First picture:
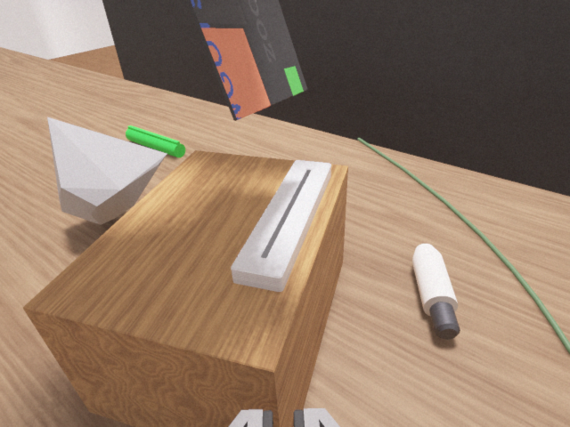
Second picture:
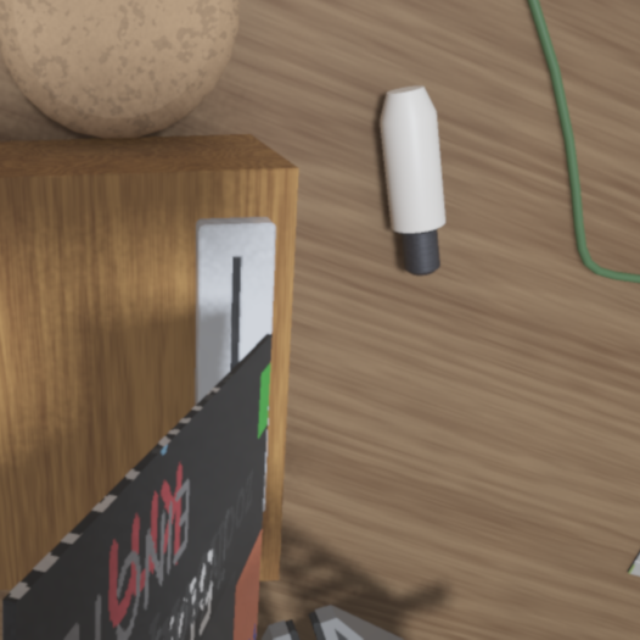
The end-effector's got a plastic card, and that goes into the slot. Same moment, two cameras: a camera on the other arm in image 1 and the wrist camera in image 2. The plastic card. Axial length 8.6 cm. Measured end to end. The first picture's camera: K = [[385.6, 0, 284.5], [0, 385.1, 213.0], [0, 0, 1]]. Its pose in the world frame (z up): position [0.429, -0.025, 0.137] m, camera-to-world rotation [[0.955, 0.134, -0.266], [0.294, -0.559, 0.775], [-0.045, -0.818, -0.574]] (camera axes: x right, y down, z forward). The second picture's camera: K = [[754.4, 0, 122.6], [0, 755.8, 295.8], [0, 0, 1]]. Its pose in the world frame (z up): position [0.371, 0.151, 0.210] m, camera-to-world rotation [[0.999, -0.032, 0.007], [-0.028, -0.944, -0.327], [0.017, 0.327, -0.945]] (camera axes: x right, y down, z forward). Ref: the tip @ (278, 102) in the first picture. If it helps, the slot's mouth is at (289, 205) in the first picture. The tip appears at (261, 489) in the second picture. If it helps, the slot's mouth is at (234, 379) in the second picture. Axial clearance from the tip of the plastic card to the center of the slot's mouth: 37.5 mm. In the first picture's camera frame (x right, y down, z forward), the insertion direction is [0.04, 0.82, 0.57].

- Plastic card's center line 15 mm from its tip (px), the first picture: (259, 49)
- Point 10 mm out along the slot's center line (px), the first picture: (288, 181)
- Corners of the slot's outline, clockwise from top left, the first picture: (306, 169), (311, 169), (266, 256), (260, 255)
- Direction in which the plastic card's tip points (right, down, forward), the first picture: [0.34, 0.90, 0.28]
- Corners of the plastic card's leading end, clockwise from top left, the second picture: (266, 341), (272, 342), (257, 628), (251, 627)
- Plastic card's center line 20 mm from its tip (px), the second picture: (235, 541)
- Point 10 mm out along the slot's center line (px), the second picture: (242, 401)
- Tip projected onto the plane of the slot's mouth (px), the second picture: (228, 391)
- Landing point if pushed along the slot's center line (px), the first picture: (284, 209)
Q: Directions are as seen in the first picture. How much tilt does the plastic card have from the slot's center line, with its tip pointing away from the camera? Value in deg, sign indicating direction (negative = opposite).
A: -17.6
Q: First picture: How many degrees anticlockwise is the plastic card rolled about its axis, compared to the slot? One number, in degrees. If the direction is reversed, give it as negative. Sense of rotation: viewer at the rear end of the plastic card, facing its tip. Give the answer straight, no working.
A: -1.0
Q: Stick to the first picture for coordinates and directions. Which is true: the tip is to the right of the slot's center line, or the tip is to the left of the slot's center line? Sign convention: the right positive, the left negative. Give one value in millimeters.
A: -1.9
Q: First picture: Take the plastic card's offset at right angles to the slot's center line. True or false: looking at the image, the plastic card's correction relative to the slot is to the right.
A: True
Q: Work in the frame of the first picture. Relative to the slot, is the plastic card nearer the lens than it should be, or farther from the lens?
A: Nearer
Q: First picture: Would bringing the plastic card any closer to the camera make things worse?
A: Yes
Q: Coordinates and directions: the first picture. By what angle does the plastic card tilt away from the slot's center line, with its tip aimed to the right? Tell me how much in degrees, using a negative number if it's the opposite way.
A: 17.1
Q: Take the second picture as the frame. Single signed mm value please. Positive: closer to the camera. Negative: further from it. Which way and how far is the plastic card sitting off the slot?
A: -2.1
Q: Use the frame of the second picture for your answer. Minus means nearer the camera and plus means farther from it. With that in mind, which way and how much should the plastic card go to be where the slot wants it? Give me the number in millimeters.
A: -2.1 mm
